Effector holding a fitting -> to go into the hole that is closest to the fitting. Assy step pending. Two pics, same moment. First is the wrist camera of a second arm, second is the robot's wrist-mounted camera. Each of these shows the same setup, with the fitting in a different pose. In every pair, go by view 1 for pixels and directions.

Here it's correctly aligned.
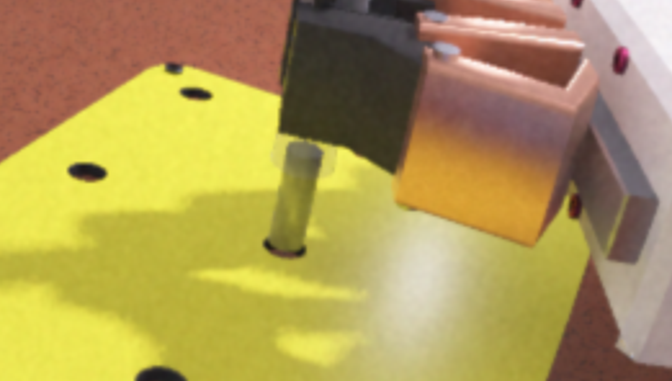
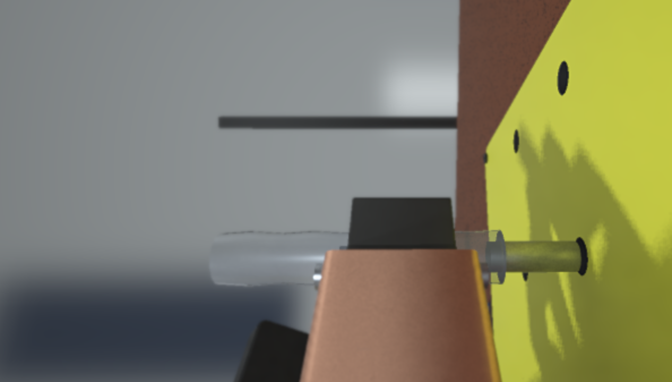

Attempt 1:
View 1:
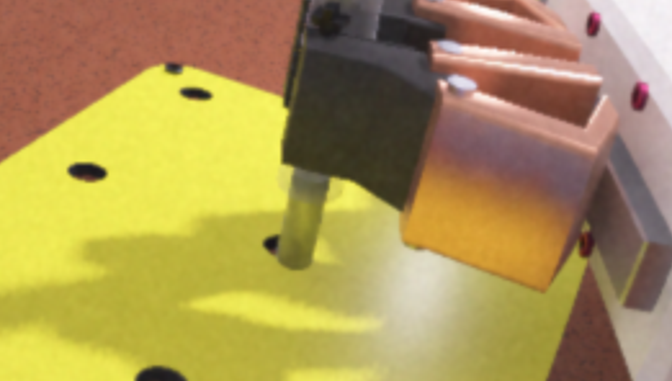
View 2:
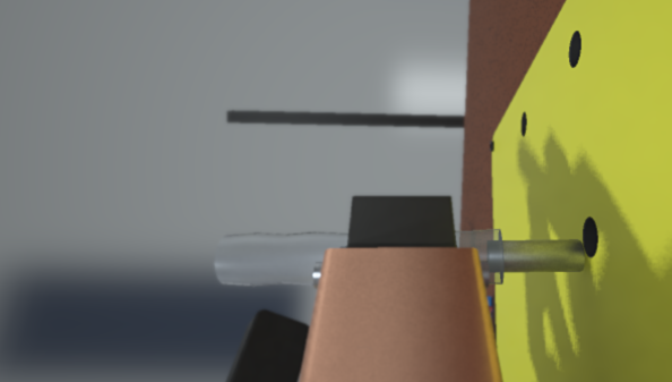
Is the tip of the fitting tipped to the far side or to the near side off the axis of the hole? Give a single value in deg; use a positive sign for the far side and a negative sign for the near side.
5.7
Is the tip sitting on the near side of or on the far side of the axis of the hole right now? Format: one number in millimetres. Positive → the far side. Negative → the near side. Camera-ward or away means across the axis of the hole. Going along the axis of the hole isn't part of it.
-5.4
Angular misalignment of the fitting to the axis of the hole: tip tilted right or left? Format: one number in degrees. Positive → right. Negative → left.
0.3
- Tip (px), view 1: (293, 259)
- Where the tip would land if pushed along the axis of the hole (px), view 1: (293, 262)
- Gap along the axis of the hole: 0.9 mm

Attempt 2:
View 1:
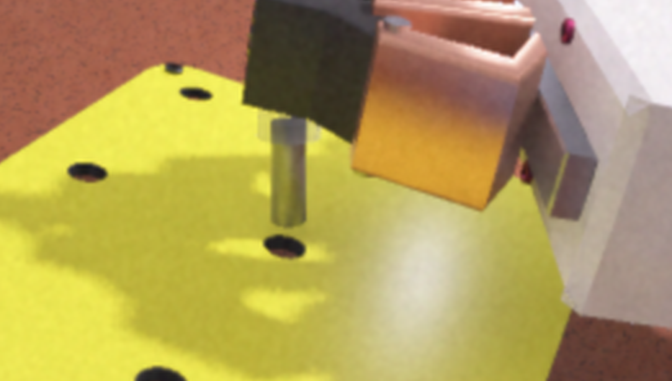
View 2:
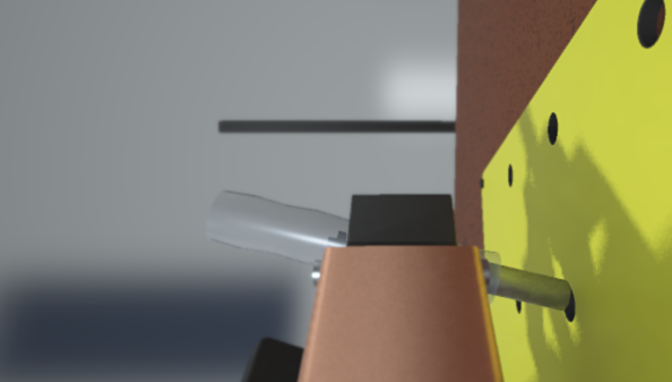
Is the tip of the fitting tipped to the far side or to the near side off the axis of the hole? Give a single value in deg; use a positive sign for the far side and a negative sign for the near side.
-8.9
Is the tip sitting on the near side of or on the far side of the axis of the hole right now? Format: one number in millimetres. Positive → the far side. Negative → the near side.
5.6
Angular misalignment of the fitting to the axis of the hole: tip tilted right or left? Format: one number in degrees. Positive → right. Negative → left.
10.7
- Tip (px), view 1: (288, 221)
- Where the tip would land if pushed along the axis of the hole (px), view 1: (285, 232)
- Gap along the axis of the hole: 2.8 mm

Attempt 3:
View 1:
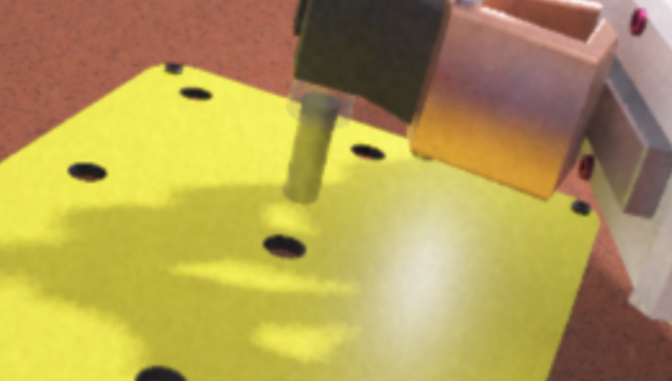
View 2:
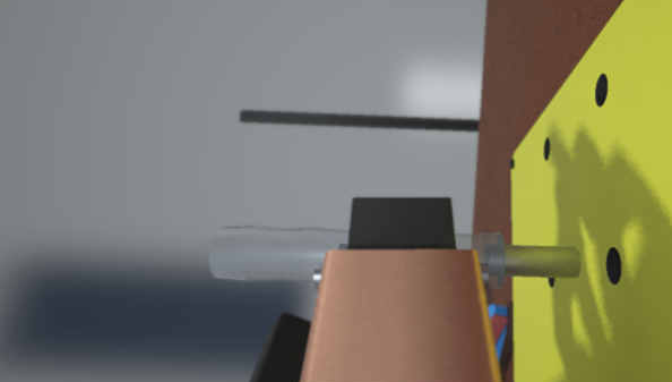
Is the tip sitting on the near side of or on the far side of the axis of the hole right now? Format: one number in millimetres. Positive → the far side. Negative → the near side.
3.4
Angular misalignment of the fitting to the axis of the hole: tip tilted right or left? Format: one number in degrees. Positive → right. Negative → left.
-0.8
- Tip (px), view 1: (300, 195)
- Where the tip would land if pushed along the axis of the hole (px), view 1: (290, 239)
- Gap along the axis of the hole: 10.5 mm

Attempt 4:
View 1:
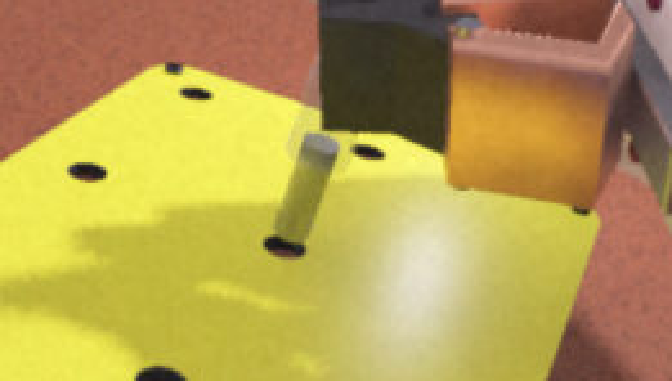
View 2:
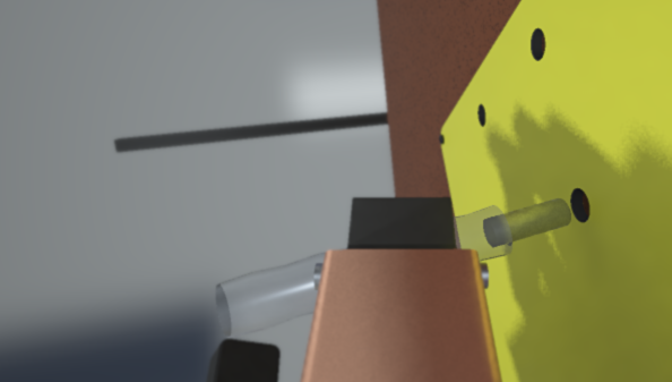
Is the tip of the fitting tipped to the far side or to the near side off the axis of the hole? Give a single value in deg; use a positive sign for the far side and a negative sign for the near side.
1.7
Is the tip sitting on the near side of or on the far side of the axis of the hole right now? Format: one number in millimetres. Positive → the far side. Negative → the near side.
-1.3
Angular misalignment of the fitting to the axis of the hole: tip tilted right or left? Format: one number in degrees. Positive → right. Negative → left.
-6.5
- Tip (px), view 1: (290, 232)
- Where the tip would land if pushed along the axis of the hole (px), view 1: (286, 250)
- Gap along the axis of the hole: 4.4 mm

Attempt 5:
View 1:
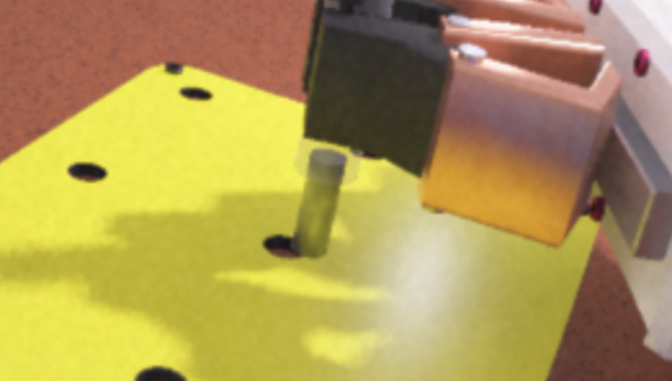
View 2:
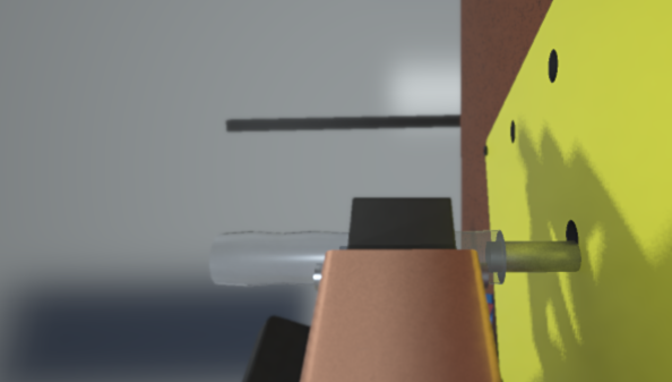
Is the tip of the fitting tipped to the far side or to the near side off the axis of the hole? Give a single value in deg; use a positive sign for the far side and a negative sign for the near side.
-1.5
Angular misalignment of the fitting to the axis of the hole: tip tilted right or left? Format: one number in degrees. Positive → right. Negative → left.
0.5
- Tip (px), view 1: (308, 249)
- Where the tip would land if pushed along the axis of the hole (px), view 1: (308, 250)
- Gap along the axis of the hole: 0.2 mm
